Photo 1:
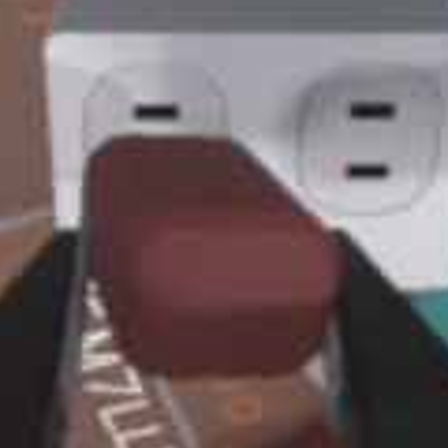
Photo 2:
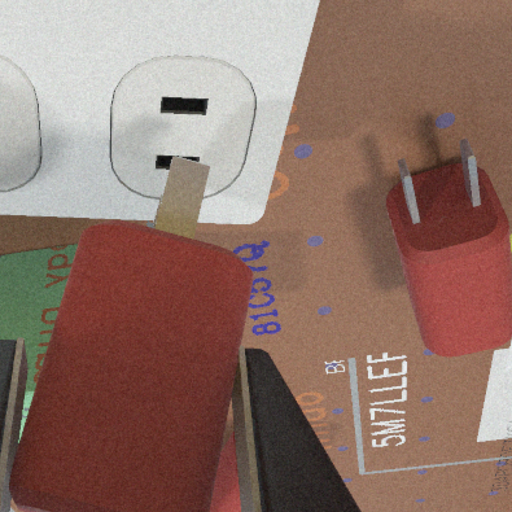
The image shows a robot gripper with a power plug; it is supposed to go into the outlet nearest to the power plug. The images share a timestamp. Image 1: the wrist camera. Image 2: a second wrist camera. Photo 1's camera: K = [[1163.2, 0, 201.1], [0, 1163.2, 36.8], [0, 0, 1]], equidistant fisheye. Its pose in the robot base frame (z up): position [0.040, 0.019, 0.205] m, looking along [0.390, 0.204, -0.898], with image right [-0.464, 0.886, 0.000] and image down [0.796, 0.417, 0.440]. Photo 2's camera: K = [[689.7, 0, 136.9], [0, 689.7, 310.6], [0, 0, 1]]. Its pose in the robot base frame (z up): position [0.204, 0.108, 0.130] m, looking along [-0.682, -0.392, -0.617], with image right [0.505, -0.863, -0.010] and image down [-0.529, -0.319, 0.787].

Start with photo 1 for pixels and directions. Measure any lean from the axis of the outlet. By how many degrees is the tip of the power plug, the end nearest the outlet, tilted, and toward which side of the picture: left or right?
11° to the left

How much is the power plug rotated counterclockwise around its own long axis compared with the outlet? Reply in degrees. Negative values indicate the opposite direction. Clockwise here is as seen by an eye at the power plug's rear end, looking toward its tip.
-7

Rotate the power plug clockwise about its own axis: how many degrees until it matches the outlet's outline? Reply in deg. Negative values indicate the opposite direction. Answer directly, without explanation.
-7

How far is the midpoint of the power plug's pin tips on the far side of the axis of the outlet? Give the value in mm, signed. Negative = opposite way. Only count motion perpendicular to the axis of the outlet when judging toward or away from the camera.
-0.6

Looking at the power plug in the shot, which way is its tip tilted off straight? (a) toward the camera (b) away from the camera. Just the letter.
b

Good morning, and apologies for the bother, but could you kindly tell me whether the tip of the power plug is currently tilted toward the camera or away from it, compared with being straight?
Away
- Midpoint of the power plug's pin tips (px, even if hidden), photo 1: (151, 175)
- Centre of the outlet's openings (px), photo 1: (156, 143)
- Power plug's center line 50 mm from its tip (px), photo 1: (215, 278)
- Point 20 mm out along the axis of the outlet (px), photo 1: (151, 206)
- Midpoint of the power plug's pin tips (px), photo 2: (184, 181)
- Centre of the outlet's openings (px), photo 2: (180, 135)
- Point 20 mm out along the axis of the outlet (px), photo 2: (184, 212)
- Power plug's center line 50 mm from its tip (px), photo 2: (114, 467)
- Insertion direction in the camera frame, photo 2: [0.01, -0.79, 0.62]
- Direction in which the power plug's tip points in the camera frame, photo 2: [0.23, -0.91, 0.36]
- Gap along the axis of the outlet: 11.8 mm
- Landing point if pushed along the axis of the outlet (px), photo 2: (182, 138)
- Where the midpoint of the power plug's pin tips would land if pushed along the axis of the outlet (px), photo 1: (154, 140)

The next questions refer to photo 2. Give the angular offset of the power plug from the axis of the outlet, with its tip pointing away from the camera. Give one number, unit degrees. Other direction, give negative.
-16

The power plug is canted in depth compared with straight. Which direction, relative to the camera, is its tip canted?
Toward the camera
